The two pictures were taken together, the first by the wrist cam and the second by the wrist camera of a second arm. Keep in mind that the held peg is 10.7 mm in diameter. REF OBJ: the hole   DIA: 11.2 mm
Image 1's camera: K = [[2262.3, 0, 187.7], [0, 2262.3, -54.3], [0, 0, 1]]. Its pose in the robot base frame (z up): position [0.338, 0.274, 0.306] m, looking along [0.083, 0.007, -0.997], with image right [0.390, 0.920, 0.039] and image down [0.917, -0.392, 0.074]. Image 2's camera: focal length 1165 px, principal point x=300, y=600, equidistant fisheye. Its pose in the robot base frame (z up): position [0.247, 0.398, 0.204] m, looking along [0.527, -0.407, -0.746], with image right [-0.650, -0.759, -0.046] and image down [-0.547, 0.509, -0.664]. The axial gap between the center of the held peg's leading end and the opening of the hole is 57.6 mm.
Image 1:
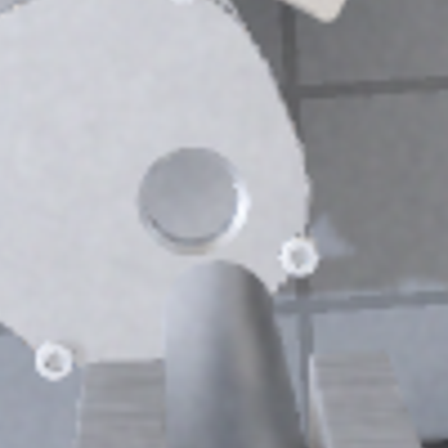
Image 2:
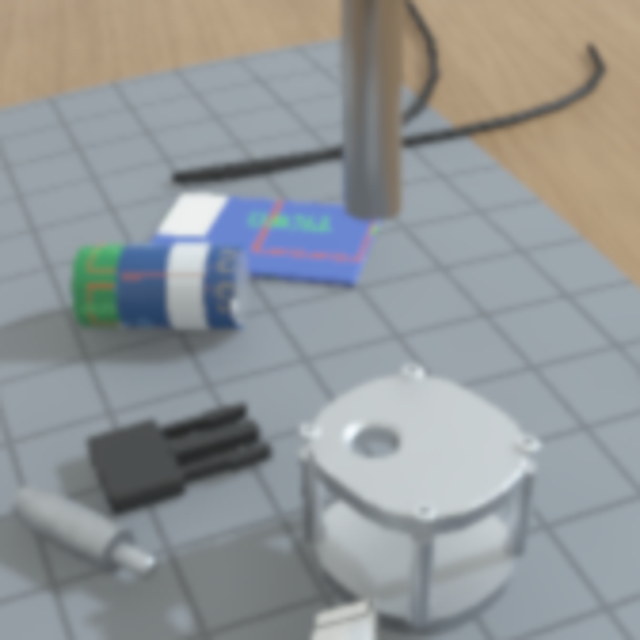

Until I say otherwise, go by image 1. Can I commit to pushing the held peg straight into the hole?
Yes. It's lined up and straight, so guide it straight in.
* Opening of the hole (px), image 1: x=192, y=201
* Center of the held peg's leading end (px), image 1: x=218, y=316
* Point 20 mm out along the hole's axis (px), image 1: x=200, y=235
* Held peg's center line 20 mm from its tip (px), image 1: x=226, y=375
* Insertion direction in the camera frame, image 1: [-0.04, -0.07, 1.00]
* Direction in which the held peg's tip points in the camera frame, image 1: [-0.02, -0.09, 1.00]
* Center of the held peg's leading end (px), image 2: x=372, y=208
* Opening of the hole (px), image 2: x=374, y=438
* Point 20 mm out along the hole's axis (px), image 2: x=374, y=366
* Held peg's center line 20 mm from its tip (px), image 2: x=372, y=112
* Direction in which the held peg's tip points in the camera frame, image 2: [0.03, 0.68, 0.73]
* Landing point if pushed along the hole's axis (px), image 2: x=374, y=438
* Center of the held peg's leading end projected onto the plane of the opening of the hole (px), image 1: x=192, y=202
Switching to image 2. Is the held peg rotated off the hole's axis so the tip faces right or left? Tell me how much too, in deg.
Left, 0.7 deg
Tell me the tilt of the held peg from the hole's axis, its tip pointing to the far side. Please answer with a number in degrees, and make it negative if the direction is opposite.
-1.2
